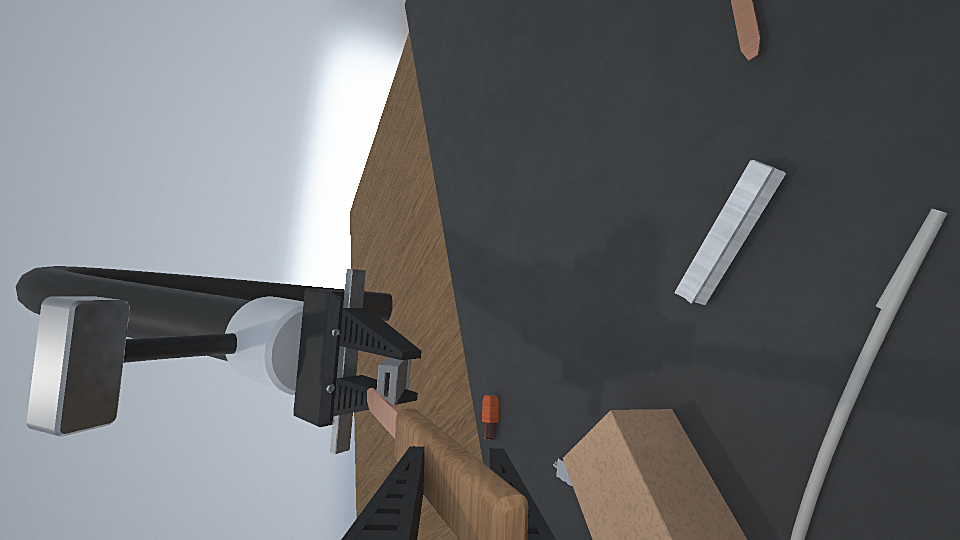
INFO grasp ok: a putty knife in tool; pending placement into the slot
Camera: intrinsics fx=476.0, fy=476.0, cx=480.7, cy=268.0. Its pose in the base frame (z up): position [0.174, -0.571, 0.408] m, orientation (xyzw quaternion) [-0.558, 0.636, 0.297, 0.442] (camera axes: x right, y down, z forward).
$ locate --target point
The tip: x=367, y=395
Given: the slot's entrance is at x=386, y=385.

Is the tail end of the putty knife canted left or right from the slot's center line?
right
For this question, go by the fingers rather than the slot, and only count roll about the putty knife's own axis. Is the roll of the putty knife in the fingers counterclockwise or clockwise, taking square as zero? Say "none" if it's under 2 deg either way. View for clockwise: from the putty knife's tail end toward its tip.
none
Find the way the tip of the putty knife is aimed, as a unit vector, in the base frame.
[0.19, 0.98, 0.00]
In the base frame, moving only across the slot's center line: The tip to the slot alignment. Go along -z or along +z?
-z
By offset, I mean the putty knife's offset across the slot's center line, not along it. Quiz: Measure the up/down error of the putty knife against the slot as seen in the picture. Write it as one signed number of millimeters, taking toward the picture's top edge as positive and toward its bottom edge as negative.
-4.4 mm
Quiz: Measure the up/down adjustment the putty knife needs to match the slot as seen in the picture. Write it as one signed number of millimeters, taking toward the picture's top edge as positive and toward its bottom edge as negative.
+4.4 mm
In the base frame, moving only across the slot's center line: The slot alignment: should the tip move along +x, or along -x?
+x
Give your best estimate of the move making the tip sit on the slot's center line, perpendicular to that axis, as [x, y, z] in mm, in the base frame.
[4.5, -4.6, -7.5]
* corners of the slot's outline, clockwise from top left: x=385, y=373, x=390, y=373, x=387, y=397, x=383, y=396
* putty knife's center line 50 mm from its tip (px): x=395, y=423
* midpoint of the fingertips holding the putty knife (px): x=456, y=465
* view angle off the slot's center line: 16 deg
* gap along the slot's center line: 2.8 mm
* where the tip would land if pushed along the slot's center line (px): x=368, y=394
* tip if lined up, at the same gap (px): x=385, y=386
